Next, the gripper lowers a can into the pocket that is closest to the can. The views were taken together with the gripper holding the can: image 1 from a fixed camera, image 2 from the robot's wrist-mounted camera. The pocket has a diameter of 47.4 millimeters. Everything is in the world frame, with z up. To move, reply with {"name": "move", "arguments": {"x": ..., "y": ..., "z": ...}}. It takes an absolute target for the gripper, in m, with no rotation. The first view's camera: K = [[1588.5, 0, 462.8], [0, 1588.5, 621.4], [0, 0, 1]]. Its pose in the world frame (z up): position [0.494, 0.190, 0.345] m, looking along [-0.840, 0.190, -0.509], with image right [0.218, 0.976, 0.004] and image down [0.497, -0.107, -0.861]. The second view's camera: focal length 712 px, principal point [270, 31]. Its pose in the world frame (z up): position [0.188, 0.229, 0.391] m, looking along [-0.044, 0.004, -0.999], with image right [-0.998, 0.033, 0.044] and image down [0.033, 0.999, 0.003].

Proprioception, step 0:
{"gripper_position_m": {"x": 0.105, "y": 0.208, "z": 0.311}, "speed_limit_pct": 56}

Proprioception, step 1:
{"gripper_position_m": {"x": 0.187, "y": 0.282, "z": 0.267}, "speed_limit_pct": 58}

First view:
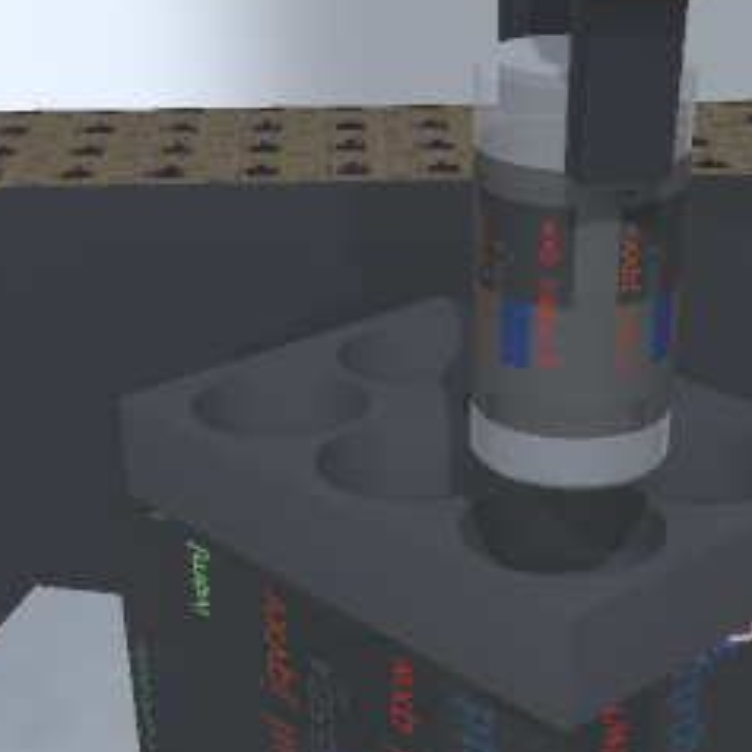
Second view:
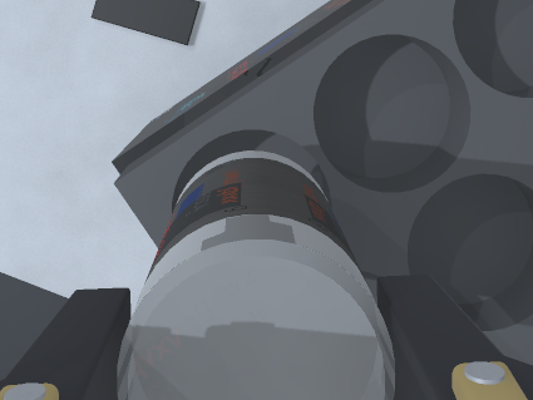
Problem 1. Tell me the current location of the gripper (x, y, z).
{"x": 0.187, "y": 0.282, "z": 0.267}

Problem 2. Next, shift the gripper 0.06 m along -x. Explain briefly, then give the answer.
Now at {"x": 0.187, "y": 0.282, "z": 0.267}
Move by {"x": -0.060, "y": 0.000, "z": 0.000}
x: 0.187 - 0.060 = 0.127
y: 0.282 + 0.000 = 0.282
z: 0.267 + 0.000 = 0.267
Answer: {"name": "move", "arguments": {"x": 0.127, "y": 0.282, "z": 0.267}}

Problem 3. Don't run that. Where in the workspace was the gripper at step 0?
{"x": 0.105, "y": 0.208, "z": 0.311}

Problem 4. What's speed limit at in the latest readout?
58%
